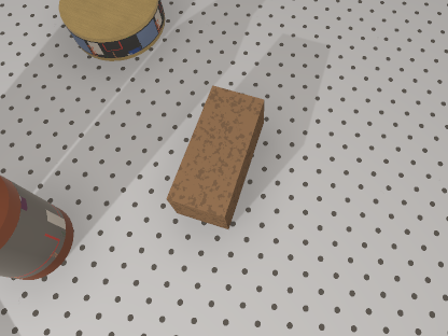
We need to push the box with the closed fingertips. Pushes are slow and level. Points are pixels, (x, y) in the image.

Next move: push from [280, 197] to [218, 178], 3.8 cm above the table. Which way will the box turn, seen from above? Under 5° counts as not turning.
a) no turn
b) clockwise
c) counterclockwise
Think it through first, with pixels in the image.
In the image, it goes mostly left.
The center of mass is at [220, 156]. Projected to the push's height, it's at [218, 149].
The push's line passes below the center of mass.
Pushing left, below the center of mass, turns it clockwise.
Answer: b
